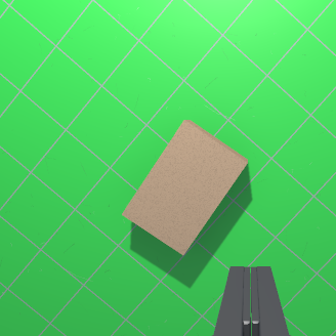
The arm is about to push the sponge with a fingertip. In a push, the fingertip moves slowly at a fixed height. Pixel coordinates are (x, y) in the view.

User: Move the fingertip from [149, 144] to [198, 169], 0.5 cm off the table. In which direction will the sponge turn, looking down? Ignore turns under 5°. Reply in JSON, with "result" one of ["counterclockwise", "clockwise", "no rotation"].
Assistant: {"result": "clockwise"}
